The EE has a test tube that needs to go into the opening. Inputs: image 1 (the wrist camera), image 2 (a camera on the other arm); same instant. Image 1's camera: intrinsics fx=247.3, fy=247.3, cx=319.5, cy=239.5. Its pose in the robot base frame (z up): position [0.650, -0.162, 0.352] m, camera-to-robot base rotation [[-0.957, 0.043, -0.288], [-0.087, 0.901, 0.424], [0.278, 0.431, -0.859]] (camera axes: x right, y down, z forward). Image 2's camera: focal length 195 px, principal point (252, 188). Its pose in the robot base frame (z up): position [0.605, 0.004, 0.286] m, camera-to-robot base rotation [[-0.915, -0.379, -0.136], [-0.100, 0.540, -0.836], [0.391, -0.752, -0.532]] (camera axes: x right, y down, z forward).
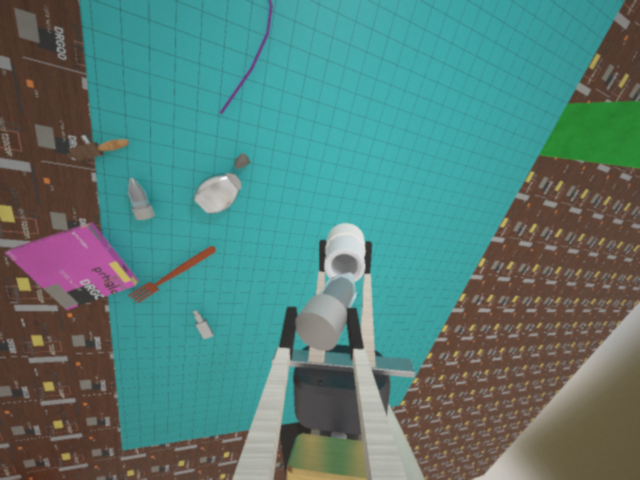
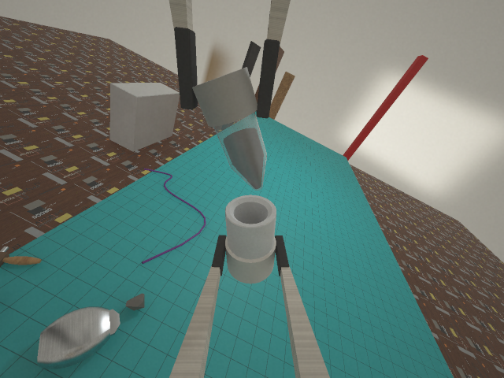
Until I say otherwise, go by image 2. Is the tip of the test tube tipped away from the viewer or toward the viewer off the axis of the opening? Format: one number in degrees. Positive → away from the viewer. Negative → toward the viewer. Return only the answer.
0

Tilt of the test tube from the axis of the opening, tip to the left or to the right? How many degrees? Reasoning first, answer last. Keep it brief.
Tip at (258, 188)
50 mm back along its center line: (220, 79)
If it were straight, that would be at (261, 71)
The difference has a component of 41.7 px to the left
At about 2.73 px/mm, that's 41.7 / 2.73 = 15.3 mm
Its tail end leans asin(15.3 / 50) = 18° that way, so its tip points to the right
Final answer: right, 18°

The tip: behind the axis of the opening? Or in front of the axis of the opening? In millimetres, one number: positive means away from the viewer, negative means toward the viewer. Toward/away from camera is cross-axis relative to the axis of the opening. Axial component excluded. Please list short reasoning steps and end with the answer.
Image 2: tip at (258, 188), opening at (250, 209)
Image 1: tip at (349, 275), opening at (344, 267)
Let g be the gap along the axis, d the offset away from image 2's camera, and s the offset to the right in image 2
s ≈ 3.6 mm
In image 2 it looks 10.6 mm out along the axis: 0.78 g + 0.63 d - 0.01 s = 10.6
In image 1 it looks 4.9 mm out along the axis: 0.51 g - 0.86 d + 0.01 s = 4.9
Solving: g = 12.3 mm, d = 1.6 mm
Final answer: 1.6

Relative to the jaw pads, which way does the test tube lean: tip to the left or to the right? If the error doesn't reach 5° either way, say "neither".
right
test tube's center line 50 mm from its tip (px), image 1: (315, 331)
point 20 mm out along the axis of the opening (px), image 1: (343, 284)
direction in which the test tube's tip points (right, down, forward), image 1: [0.41, -0.38, 0.83]
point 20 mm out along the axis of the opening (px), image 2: (251, 176)
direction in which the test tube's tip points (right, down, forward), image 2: [0.30, 0.80, 0.52]
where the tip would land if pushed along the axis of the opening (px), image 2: (257, 207)
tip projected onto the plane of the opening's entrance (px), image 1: (349, 265)

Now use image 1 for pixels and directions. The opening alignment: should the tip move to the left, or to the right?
left
